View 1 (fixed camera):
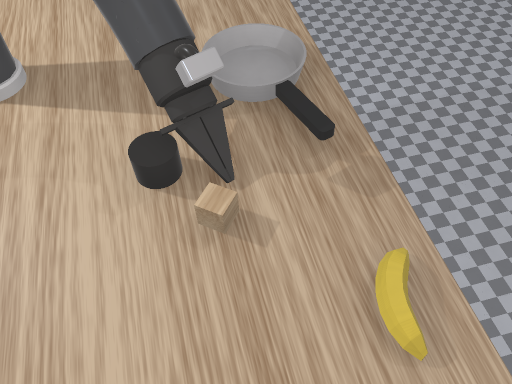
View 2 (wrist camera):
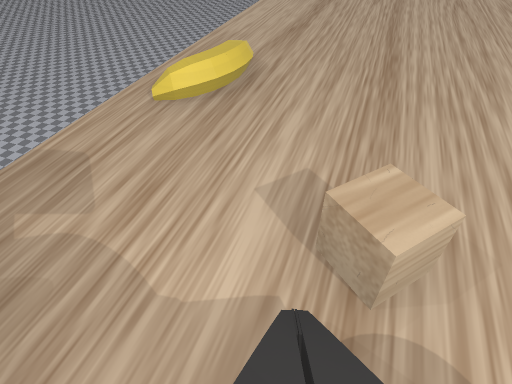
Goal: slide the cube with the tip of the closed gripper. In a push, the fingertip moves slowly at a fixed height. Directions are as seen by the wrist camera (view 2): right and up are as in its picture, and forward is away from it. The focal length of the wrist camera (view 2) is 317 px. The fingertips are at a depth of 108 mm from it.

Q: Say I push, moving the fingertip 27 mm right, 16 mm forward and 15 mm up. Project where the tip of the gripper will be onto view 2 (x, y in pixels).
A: (357, 265)

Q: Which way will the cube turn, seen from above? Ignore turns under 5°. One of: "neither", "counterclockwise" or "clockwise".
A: neither

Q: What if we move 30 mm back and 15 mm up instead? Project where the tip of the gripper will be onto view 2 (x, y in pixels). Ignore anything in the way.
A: (308, 306)

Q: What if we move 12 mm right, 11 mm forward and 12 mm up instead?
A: (323, 276)
